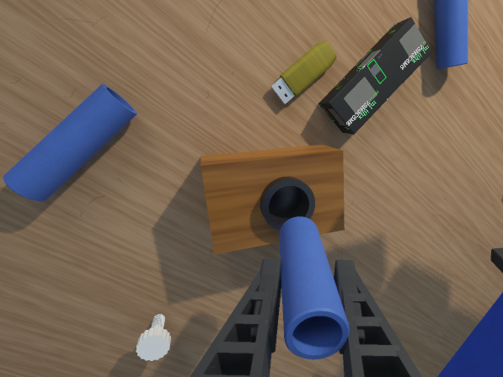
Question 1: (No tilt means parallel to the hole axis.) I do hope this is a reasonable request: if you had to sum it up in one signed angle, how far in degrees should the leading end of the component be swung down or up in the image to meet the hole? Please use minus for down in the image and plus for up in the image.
-4°
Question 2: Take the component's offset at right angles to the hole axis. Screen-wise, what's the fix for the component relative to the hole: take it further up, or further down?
Take it further up on the screen.
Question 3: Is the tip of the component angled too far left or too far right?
Too far right
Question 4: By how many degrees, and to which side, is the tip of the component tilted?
12° to the right
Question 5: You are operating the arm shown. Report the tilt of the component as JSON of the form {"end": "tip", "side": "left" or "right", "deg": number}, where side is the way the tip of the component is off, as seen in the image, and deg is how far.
{"end": "tip", "side": "right", "deg": 12}
